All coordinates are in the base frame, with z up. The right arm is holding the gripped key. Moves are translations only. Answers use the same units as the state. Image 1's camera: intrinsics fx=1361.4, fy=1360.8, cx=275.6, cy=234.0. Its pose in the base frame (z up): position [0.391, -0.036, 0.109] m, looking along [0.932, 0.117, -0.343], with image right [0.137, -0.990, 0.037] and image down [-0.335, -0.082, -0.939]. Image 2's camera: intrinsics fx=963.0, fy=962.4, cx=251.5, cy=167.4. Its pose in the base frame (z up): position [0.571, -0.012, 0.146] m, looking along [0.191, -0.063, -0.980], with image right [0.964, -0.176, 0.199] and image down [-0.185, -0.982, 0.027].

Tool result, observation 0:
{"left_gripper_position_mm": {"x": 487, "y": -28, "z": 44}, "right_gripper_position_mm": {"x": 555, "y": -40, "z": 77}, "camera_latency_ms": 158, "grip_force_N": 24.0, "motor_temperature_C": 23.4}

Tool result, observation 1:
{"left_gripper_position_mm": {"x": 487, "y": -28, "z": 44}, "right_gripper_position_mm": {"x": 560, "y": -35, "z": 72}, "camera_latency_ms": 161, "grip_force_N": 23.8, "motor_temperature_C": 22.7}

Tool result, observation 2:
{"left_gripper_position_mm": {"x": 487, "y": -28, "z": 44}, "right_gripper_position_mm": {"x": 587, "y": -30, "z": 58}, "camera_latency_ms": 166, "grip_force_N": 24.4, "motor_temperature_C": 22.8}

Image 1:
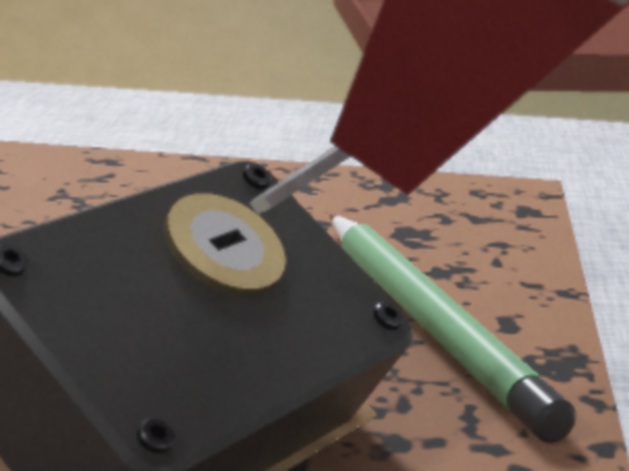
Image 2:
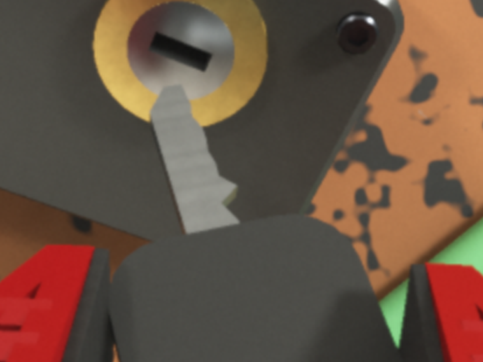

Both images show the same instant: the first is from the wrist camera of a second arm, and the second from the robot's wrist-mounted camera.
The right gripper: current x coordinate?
587
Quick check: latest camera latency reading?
166 ms
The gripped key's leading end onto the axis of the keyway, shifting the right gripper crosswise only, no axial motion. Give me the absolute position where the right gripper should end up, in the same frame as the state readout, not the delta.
{"x": 587, "y": -29, "z": 59}
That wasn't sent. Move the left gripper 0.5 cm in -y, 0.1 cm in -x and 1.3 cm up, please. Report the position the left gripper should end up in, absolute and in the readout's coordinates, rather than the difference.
{"x": 486, "y": -33, "z": 57}
